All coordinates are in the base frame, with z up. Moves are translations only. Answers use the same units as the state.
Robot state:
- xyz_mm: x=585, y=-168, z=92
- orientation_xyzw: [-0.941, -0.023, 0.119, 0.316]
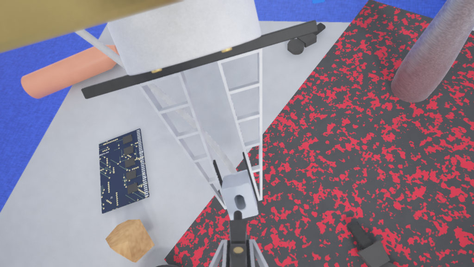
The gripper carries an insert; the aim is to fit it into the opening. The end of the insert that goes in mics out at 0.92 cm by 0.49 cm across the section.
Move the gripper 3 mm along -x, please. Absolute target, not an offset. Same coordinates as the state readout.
x=582, y=-168, z=92
